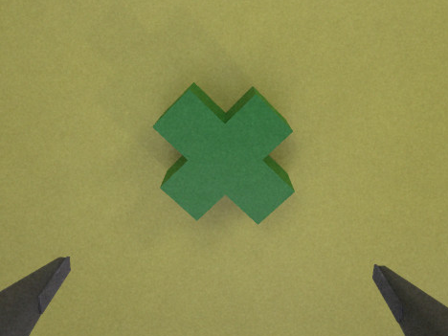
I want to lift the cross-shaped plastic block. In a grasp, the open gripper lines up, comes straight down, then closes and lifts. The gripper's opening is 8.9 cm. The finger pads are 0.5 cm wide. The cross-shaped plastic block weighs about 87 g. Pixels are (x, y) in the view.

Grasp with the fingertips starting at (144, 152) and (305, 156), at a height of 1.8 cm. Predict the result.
It's held firmly, and lifts cleanly.
